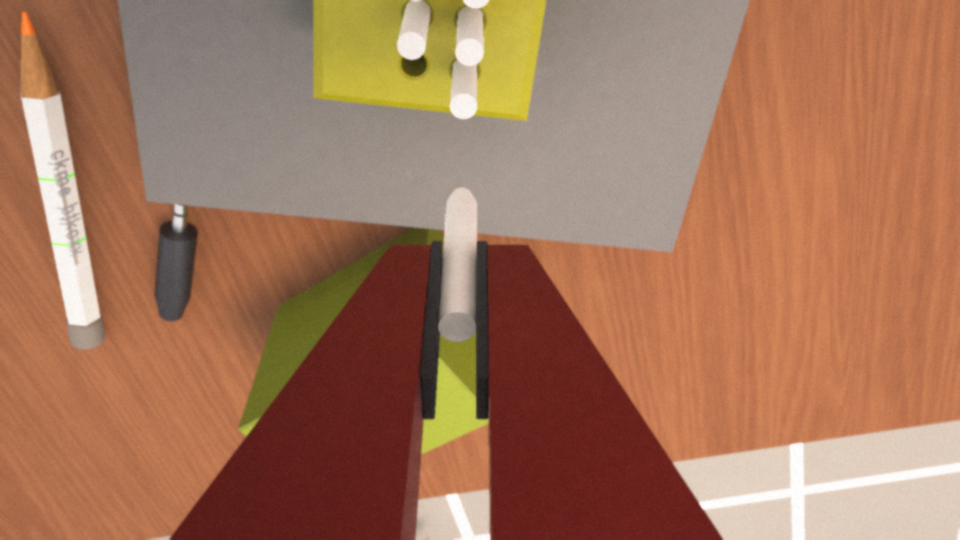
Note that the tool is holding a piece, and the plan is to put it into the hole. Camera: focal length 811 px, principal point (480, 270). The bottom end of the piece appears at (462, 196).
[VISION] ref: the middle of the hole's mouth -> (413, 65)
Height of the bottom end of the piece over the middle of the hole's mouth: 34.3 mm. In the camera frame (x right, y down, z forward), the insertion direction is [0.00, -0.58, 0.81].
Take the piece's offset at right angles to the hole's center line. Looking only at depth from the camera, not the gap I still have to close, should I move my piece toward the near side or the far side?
Toward the near side.
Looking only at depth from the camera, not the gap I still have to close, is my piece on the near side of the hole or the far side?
It's on the far side.
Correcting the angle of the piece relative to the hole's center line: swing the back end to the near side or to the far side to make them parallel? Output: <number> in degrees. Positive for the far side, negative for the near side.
0
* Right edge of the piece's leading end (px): (471, 197)
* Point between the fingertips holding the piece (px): (459, 261)
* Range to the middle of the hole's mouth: 13.9 cm
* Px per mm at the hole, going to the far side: 5.8
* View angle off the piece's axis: 30 deg
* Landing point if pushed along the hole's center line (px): (465, 94)
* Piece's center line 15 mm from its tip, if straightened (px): (459, 259)
